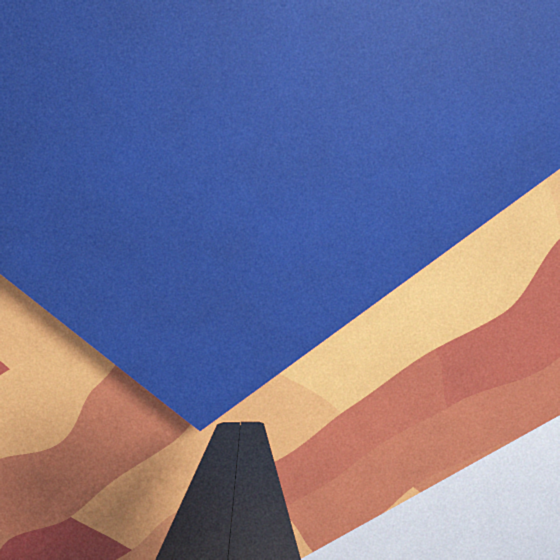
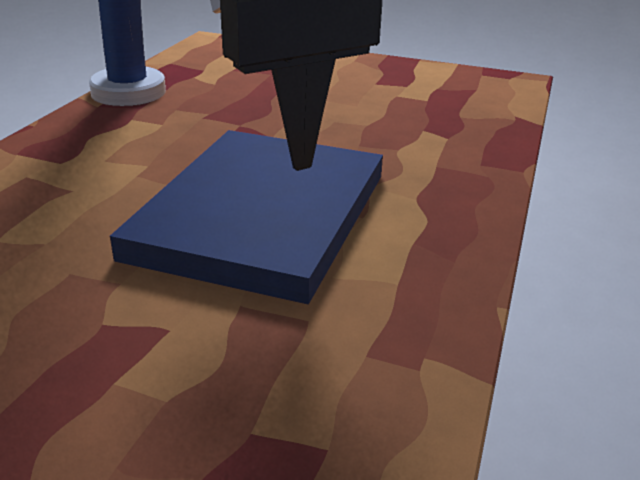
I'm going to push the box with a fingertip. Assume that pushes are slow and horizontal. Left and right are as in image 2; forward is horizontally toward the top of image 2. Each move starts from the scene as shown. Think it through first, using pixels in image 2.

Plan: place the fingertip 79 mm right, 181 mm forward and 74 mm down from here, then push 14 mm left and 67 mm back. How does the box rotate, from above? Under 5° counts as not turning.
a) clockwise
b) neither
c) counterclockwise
Center of mass: [261, 202]
Path: [382, 156] to [373, 186]
Looking along the push, its line passes 91 mm left of the center of mass.
Pushing on the left turns it clockwise.
Answer: a

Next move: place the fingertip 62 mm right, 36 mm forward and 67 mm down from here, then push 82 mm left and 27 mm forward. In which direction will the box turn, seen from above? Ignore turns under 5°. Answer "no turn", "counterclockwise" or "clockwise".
Center of mass: [261, 202]
Path: [375, 223] to [279, 205]
The line of the push goes through the center of mass.
That leaves almost no lever to turn it.
Answer: no turn

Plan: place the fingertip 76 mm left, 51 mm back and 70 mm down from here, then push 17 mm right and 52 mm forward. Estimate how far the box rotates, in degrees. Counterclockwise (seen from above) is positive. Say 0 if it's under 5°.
Center of mass: [261, 202]
Path: [196, 283] to [228, 245]
The line of the push goes through the center of mass.
That leaves almost no lever to turn it.
Answer: 0
